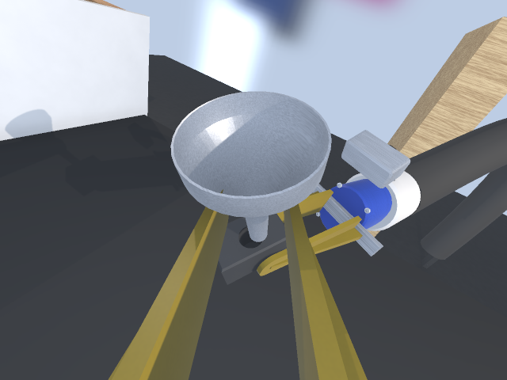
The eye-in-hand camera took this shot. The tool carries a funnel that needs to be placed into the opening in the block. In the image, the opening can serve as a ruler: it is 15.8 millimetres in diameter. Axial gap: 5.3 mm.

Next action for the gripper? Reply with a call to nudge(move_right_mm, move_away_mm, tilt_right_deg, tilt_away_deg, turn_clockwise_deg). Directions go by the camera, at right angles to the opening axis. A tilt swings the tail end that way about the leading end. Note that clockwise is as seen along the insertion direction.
nudge(-4.7, 1.2, 0, 2, 0)
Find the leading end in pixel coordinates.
(258, 233)
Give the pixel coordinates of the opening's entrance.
(250, 236)
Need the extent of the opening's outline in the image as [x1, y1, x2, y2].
[238, 225, 263, 248]
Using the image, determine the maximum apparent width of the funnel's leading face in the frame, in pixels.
18 px
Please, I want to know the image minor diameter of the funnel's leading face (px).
16 px
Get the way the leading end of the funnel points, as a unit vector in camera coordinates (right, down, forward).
[0.05, 0.60, 0.80]
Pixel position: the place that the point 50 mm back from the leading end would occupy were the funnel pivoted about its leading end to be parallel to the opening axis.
(254, 179)
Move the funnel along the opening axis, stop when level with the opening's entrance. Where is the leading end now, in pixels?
(258, 237)
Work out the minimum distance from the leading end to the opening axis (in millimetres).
4.9 mm
